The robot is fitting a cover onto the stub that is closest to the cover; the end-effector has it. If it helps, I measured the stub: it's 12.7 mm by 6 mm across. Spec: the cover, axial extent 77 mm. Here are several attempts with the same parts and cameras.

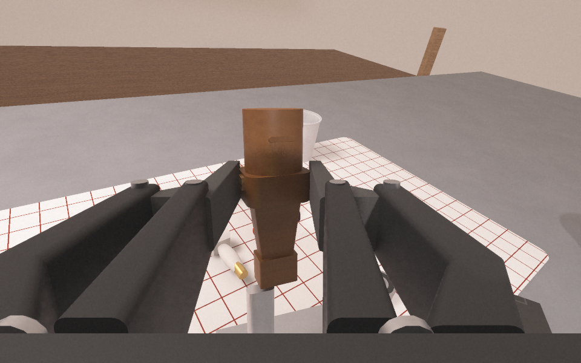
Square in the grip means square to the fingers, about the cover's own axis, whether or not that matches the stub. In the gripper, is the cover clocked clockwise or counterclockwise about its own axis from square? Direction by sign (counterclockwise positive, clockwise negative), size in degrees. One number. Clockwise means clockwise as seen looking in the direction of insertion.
22
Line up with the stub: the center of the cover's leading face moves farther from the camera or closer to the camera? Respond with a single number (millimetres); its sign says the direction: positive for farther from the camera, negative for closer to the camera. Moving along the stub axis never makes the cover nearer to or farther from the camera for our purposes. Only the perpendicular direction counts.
-3.9
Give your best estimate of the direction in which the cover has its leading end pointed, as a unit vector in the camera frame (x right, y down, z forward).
[0.00, 0.96, 0.27]

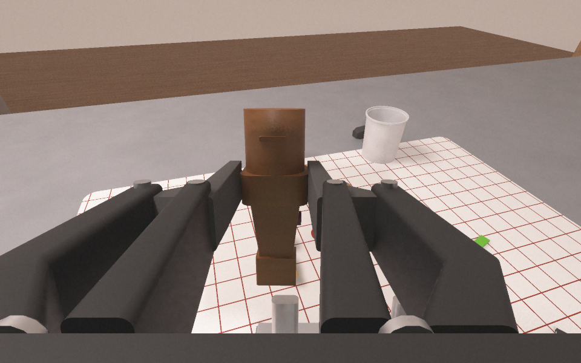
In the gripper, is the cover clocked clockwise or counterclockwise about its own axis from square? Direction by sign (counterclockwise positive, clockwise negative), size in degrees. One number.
-1
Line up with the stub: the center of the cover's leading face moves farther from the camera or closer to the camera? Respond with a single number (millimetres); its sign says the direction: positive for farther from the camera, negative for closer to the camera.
-3.0
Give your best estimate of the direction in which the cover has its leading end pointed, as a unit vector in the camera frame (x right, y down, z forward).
[0.00, 0.96, 0.27]

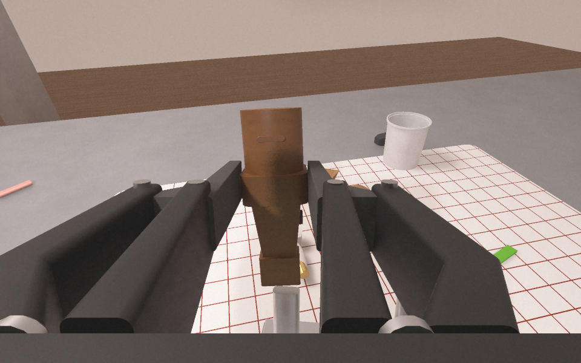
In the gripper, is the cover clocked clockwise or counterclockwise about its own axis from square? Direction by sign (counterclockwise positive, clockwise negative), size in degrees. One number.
0
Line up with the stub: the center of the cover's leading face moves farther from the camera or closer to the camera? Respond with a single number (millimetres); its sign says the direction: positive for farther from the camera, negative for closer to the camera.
-0.4
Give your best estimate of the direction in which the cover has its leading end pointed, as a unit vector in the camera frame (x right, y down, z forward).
[0.05, 0.96, 0.27]

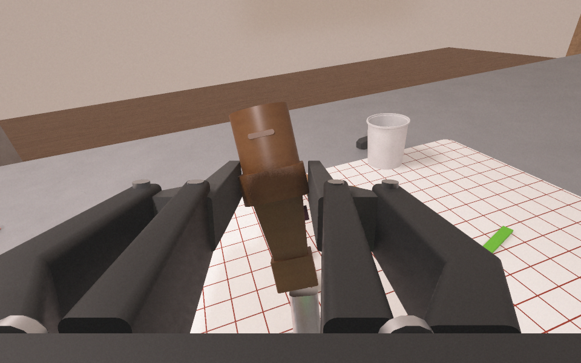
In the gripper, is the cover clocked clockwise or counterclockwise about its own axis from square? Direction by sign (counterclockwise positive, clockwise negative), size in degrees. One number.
-1
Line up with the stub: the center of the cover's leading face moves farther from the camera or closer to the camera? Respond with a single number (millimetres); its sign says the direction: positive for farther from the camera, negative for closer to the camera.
-0.7
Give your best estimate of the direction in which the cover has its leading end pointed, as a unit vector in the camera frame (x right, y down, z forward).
[0.22, 0.97, 0.12]

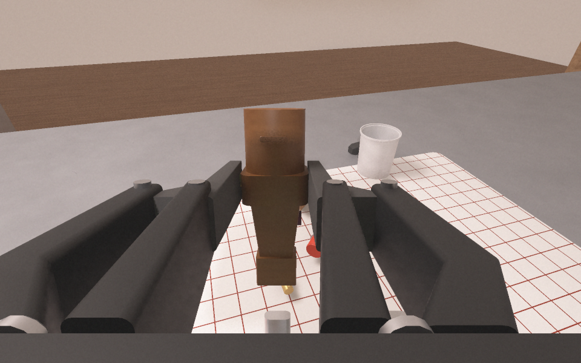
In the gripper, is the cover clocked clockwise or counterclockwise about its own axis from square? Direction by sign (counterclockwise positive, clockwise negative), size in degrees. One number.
0
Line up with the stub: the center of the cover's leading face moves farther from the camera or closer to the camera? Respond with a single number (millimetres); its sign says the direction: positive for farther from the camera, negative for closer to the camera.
0.0
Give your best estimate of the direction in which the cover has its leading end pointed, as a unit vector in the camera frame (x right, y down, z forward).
[0.00, 0.96, 0.27]

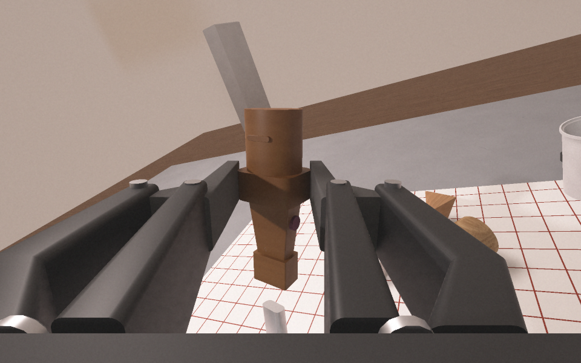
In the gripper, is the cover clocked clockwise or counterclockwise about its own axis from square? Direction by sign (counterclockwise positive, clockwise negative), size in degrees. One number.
-32
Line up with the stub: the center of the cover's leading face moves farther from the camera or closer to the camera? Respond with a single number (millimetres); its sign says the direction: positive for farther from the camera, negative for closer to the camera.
4.9
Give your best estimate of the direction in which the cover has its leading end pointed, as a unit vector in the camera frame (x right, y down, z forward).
[0.00, 0.96, 0.27]

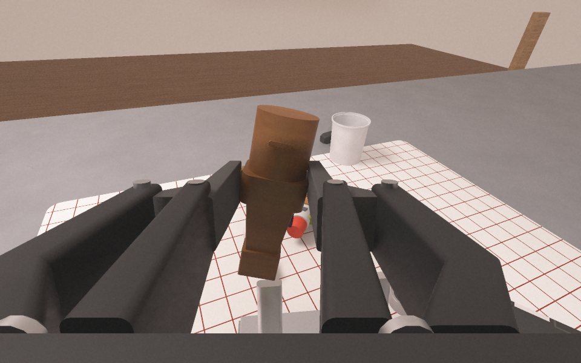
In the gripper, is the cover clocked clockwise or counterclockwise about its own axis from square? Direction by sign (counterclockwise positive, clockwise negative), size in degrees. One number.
-1
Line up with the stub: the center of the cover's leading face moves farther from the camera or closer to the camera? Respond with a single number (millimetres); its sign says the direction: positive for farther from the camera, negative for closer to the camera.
1.3
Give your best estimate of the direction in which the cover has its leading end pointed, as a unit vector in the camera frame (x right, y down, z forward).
[-0.20, 0.90, 0.38]

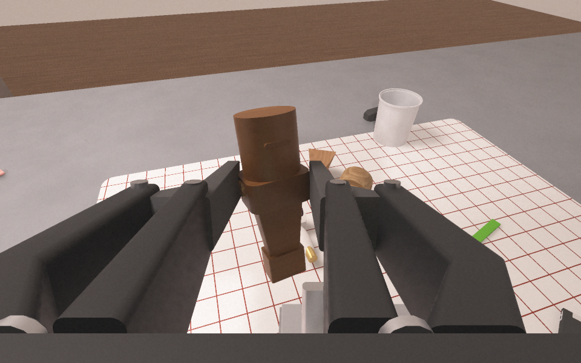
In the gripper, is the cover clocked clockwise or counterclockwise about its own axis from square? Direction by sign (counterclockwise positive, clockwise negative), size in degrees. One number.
25
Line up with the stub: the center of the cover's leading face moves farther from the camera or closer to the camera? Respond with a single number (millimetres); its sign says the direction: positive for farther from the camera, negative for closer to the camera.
0.0
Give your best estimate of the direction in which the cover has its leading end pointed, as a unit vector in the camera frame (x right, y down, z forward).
[0.09, 0.91, 0.40]
